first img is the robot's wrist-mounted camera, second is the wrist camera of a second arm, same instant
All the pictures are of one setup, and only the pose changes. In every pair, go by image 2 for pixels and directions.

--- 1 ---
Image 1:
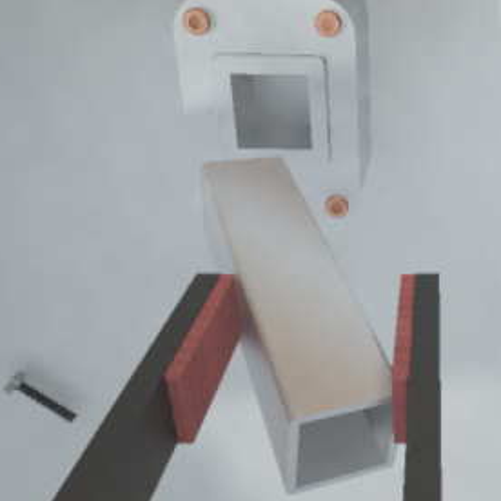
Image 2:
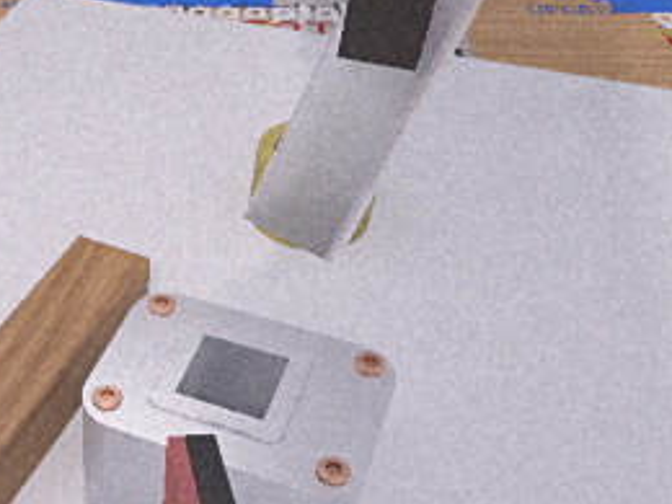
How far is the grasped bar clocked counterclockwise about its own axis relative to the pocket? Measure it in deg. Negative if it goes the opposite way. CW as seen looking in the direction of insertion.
-5
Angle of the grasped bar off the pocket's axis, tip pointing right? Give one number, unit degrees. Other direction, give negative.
-17
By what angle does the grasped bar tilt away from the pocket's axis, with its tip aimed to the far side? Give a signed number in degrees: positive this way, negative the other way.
-22
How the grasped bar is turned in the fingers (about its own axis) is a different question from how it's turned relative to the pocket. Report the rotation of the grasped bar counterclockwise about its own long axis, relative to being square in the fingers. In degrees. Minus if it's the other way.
-9
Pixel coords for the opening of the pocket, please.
(232, 375)
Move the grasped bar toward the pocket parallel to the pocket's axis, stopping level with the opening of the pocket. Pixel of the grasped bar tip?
(266, 380)

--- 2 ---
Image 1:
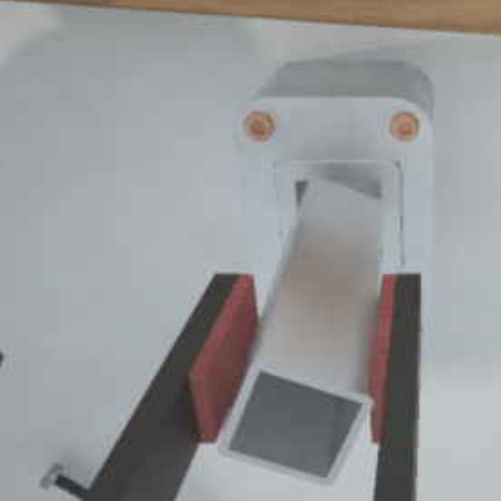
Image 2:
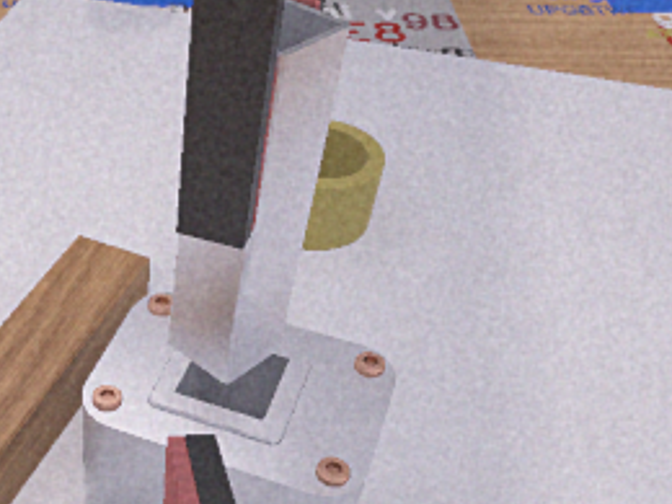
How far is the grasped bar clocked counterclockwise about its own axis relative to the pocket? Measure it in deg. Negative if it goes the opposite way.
-24
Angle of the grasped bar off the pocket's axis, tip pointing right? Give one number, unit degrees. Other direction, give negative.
-1
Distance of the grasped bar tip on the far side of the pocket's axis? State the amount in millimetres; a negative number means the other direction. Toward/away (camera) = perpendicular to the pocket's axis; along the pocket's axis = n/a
1
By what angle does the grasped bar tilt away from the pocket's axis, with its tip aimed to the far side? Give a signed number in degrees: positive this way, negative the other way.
-2
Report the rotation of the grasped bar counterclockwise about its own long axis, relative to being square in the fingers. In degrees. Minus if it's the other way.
-24
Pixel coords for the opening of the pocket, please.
(232, 375)
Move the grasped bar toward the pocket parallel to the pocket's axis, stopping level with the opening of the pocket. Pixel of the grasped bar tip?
(219, 370)

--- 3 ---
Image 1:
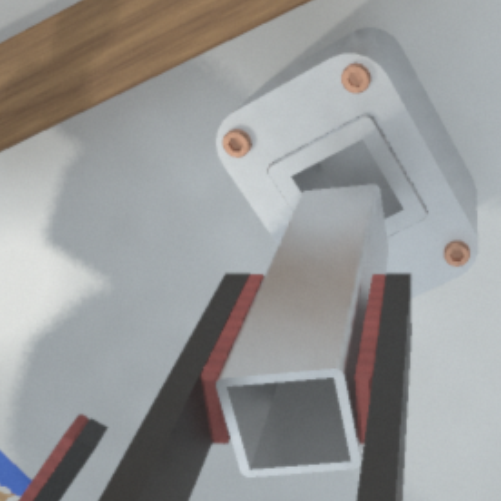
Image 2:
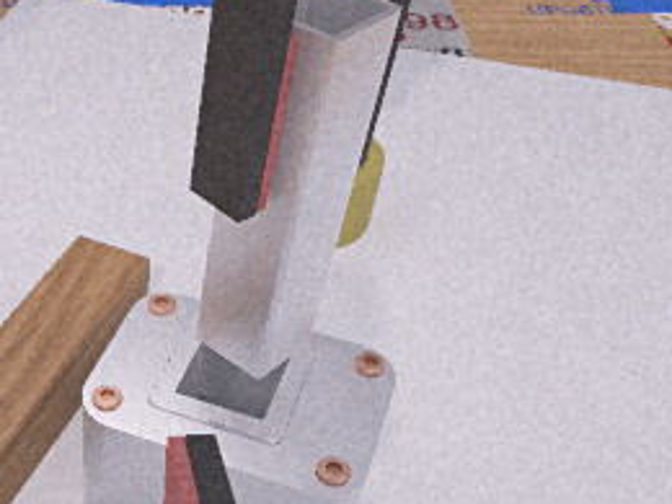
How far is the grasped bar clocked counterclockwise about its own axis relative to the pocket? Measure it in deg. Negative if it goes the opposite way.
-22
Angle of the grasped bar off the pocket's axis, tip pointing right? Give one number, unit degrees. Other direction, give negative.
-2
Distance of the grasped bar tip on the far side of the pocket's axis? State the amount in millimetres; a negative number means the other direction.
-1
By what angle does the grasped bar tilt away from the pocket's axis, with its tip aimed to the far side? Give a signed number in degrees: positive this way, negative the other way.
-1
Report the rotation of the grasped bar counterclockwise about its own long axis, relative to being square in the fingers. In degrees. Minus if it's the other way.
6
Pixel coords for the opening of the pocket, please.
(232, 375)
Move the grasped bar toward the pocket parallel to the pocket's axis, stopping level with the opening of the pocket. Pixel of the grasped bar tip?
(245, 379)
